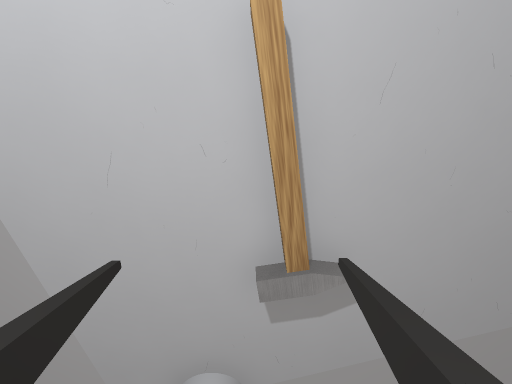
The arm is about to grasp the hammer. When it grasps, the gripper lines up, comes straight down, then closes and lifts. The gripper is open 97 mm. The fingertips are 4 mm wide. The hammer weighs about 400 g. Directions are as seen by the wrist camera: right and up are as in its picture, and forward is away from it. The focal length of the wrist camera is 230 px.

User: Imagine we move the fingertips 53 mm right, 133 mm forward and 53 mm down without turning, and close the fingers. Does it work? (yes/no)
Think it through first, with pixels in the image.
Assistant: Open fingertips: [249, 274] and [343, 273]
Their height above the table: 5 mm
Way in: clear.
The fingers overlap it by 19 mm from their tips.
They meet a corner or a slope.
That's too steep for friction to hold.
Answer: no

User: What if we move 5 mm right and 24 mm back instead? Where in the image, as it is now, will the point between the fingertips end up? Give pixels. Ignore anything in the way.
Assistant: [237, 284]

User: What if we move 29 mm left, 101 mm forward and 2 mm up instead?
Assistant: [210, 225]

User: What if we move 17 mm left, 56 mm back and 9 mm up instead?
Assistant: [114, 301]

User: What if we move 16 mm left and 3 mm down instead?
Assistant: [194, 269]

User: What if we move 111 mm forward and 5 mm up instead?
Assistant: [243, 220]

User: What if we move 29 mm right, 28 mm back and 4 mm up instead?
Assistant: [308, 276]

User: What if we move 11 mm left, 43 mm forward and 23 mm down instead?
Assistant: [219, 278]

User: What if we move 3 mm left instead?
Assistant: [223, 262]
